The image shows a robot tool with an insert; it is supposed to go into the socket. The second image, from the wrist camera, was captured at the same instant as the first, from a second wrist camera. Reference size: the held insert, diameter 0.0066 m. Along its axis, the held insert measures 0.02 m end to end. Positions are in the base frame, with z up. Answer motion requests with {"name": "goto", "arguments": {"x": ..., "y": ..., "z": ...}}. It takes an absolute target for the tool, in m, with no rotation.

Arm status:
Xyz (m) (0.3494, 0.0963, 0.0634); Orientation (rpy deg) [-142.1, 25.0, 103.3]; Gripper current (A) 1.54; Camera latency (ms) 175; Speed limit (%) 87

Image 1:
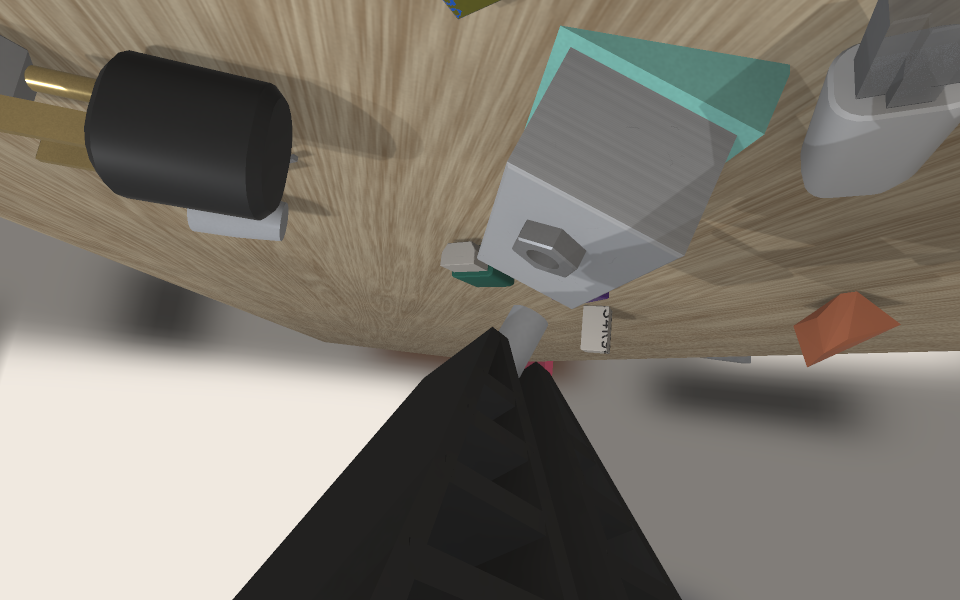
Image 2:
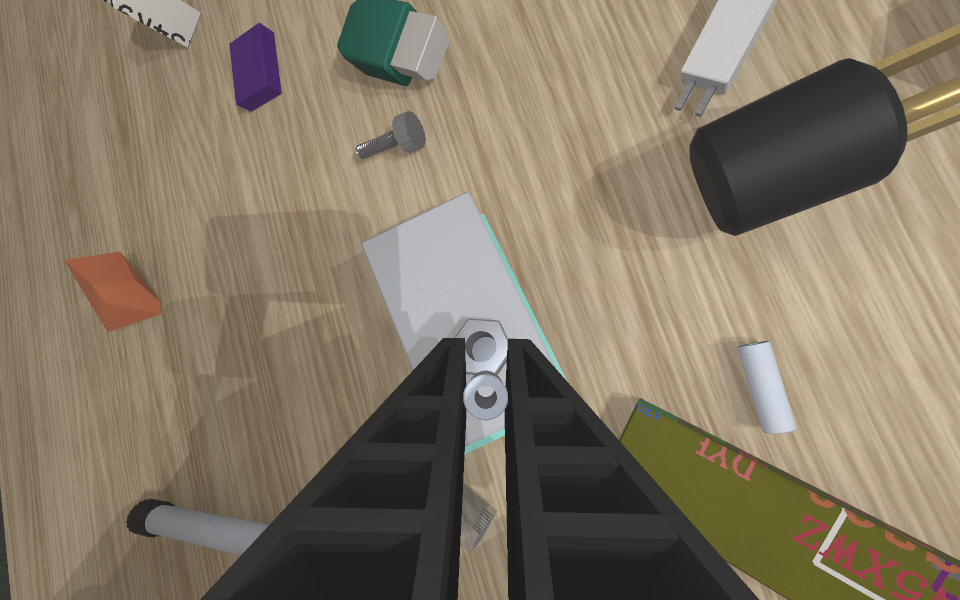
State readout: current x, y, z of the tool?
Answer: (0.3494, 0.0963, 0.0634)

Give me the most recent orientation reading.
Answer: [-142.1, 25.0, 103.3]
